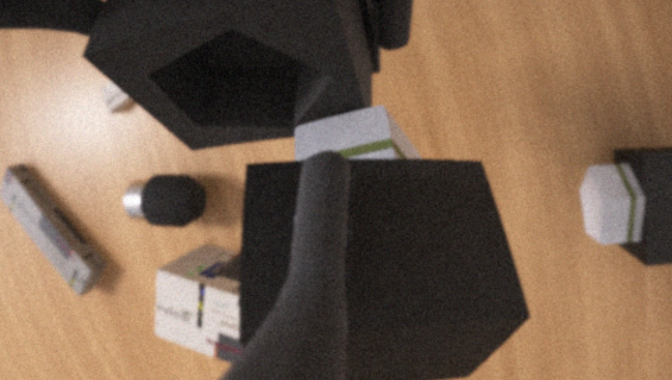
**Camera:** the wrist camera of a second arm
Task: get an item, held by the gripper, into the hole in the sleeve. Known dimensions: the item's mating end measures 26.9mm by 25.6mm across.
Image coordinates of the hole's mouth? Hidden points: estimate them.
(239, 90)

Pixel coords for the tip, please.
(353, 154)

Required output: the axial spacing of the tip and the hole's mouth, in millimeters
5 mm

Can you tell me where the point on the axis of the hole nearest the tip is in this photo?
(235, 114)

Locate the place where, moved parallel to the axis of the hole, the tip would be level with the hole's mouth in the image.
(354, 132)

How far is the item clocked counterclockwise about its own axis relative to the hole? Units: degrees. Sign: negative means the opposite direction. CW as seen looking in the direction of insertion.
-14.2

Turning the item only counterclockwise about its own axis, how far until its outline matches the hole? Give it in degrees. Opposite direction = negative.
14.2

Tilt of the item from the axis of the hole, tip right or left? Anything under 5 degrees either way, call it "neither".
neither

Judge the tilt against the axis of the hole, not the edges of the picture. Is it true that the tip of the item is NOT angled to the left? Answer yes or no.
no

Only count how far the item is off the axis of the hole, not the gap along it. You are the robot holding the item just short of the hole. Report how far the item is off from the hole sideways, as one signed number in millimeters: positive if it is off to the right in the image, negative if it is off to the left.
+22 mm

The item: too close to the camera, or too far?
Too far

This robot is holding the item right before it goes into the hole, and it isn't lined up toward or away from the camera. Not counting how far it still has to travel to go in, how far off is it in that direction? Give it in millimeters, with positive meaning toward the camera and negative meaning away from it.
-13 mm

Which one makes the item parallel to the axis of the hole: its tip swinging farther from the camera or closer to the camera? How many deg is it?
closer, 19.8 degrees
